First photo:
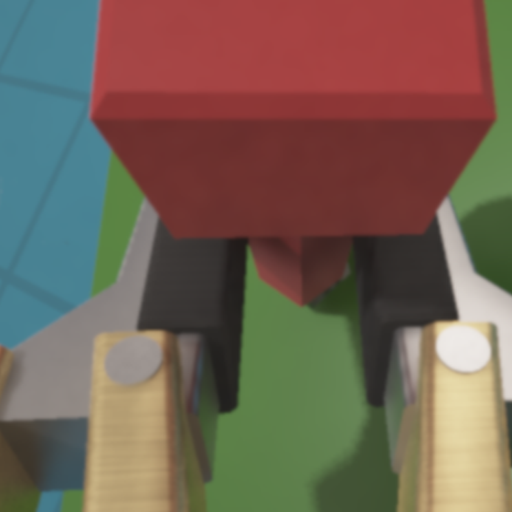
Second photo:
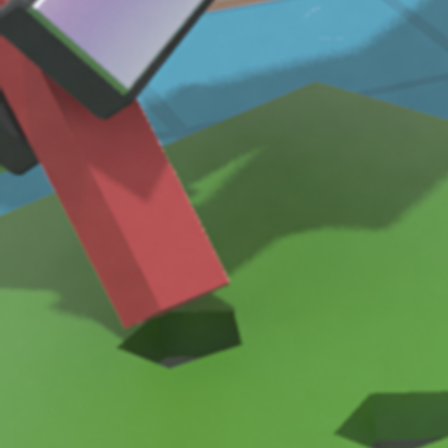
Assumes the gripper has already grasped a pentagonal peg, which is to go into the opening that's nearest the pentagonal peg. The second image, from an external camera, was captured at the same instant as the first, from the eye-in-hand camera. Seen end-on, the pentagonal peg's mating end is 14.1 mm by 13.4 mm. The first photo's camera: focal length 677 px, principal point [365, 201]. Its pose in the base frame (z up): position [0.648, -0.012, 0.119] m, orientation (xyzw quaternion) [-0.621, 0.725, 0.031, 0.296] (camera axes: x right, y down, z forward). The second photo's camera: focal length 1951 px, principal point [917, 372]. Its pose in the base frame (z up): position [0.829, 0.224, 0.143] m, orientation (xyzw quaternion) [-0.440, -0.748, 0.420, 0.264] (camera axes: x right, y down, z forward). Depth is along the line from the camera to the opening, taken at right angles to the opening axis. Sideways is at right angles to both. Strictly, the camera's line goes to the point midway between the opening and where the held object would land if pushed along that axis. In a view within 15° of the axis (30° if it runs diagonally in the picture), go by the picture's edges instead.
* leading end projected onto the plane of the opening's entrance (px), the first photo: [314, 270]
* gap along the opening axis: 0.0041 m
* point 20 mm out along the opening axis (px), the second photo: [156, 189]
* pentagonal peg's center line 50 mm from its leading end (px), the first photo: [299, 155]
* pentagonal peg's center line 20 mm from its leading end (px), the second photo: [107, 154]
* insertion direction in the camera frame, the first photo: [0.47, 0.32, 0.82]
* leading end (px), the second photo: [183, 303]
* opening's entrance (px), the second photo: [184, 336]
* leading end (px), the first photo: [301, 264]
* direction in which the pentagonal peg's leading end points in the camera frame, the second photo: [0.41, 0.90, 0.14]
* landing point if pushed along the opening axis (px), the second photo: [188, 332]

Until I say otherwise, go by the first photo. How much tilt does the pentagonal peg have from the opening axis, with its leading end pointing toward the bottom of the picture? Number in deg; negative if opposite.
11.4

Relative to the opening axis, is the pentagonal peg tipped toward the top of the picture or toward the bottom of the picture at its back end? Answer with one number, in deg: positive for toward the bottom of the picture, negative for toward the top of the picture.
-11.4
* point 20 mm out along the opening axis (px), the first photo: [242, 232]
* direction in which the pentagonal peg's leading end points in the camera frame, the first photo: [-0.09, 0.30, 0.95]

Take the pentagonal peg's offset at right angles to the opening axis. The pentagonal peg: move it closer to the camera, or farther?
Farther

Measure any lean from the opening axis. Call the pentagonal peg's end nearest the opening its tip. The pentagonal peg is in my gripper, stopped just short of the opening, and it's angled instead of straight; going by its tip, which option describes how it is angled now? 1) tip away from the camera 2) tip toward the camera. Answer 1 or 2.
1

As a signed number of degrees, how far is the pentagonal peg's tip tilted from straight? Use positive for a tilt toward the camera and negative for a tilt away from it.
-31.3°
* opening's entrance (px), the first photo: [312, 264]

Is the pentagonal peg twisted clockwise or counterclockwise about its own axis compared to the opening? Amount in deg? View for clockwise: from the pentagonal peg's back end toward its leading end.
counterclockwise, 0.5 deg

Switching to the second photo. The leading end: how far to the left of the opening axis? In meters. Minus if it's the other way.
-0.0006
